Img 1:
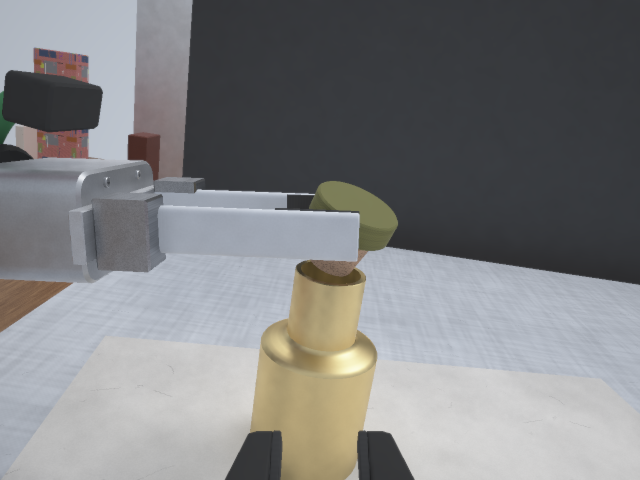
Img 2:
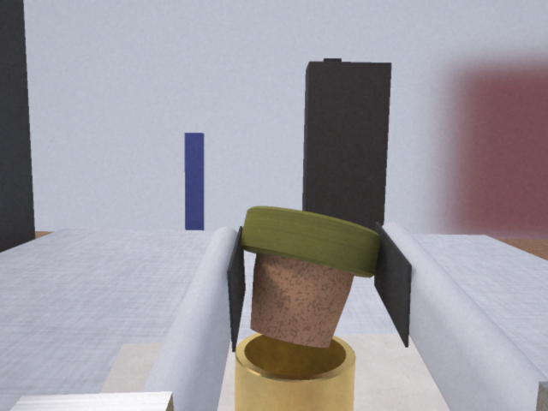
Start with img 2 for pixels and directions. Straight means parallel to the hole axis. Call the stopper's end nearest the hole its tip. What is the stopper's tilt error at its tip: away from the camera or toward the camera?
The tip is off by 16.4° toward the camera.
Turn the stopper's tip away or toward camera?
away
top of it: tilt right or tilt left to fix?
left
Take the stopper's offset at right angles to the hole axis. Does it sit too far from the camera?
No.
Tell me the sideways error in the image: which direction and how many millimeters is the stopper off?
Left, 1.8 mm
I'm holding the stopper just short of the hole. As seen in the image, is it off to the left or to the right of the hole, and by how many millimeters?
To the left, 1.8 mm
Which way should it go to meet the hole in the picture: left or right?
Right
